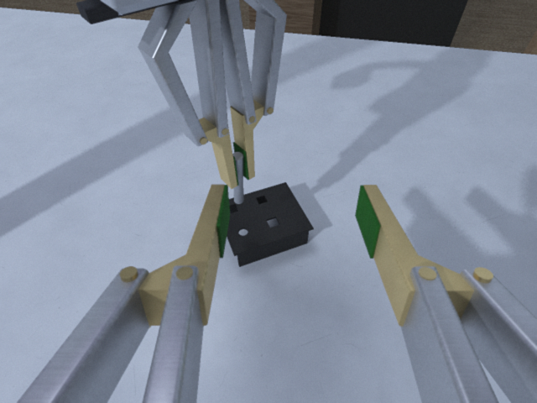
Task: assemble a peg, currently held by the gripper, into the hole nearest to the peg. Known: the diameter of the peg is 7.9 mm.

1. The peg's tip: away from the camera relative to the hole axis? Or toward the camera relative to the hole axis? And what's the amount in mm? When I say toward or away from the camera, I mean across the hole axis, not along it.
away, 1.6 mm
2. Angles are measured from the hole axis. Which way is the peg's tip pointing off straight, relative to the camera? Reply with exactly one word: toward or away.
away
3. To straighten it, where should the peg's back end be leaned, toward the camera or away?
It should be leaned away from the camera.
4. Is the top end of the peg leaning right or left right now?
Right
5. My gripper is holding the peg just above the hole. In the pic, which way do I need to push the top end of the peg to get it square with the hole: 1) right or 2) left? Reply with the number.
2
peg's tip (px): [238, 200]
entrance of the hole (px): [243, 231]
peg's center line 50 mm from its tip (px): [237, 159]
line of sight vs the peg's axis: 35°
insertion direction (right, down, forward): [0.01, 0.65, 0.76]
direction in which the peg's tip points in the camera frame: [-0.05, 0.57, 0.82]
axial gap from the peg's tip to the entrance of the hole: 42.4 mm
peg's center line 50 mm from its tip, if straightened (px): [233, 154]
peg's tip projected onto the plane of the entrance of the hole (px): [242, 230]
